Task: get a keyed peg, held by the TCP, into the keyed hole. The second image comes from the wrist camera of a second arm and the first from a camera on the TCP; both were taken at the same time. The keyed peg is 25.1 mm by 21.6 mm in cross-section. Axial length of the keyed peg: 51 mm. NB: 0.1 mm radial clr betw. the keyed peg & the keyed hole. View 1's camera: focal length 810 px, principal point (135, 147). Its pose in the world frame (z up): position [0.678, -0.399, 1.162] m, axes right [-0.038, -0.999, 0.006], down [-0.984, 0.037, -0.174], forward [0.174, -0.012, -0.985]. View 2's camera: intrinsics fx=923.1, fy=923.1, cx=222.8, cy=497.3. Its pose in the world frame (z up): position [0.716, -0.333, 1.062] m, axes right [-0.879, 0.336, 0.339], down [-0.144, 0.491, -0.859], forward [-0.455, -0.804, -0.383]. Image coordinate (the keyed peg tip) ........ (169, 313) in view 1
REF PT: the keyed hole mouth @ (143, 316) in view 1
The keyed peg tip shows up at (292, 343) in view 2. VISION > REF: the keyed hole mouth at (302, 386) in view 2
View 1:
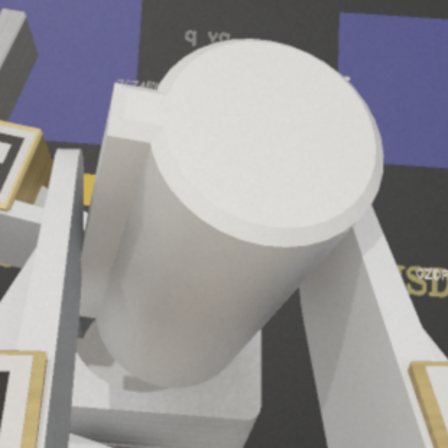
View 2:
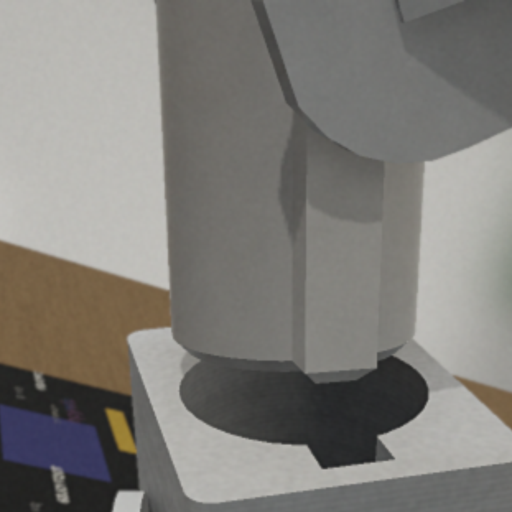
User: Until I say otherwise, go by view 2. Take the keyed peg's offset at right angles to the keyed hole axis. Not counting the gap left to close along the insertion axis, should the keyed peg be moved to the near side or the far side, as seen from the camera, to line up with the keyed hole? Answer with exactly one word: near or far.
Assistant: near

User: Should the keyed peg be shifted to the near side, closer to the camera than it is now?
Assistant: Yes

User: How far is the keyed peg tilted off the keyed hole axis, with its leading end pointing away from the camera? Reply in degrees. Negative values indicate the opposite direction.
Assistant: -9

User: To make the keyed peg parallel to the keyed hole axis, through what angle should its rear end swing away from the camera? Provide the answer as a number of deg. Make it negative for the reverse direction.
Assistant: -9

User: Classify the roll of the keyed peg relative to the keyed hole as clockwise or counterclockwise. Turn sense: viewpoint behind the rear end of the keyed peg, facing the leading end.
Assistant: Clockwise

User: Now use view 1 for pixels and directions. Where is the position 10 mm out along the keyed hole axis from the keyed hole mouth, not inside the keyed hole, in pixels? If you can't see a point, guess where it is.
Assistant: (143, 290)

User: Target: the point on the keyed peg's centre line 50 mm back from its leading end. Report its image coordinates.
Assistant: (267, 134)

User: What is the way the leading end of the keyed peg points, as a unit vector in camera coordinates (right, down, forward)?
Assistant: [-0.14, 0.50, 0.86]

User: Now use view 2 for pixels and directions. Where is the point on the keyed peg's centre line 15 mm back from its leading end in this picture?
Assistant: (292, 166)

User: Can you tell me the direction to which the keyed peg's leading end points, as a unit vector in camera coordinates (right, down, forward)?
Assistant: [0.03, 0.92, 0.39]

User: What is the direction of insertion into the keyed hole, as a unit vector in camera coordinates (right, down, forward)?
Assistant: [0.02, 0.85, 0.53]

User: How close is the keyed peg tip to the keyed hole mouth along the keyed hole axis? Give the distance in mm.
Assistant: 2.5 mm

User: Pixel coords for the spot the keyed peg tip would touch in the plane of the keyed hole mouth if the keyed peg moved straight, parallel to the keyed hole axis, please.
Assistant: (291, 368)

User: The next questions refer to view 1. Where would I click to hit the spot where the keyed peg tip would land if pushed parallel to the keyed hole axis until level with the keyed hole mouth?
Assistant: (169, 319)
